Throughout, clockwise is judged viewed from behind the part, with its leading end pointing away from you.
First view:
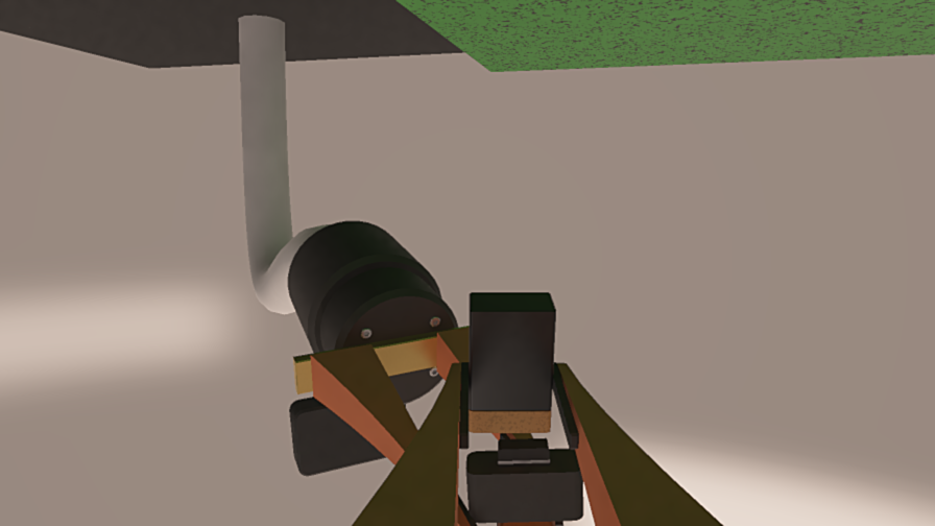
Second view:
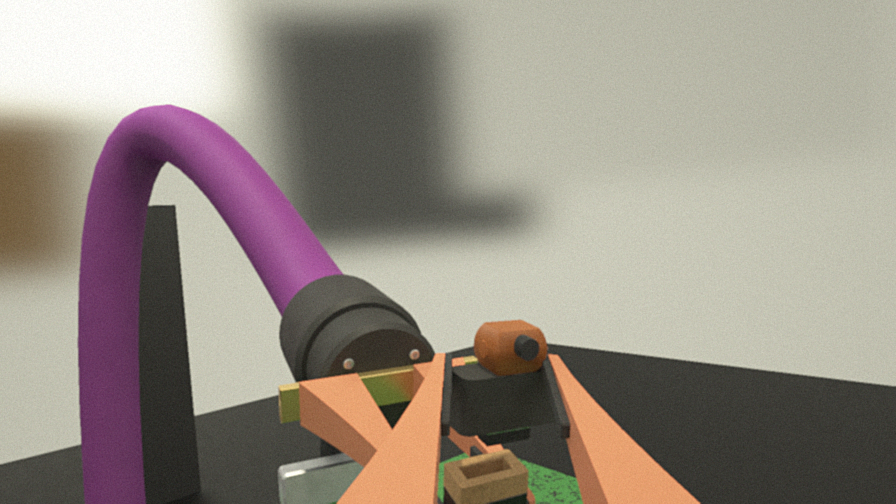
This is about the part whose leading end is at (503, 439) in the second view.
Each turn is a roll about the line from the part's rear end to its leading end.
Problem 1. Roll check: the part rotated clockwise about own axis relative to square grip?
No
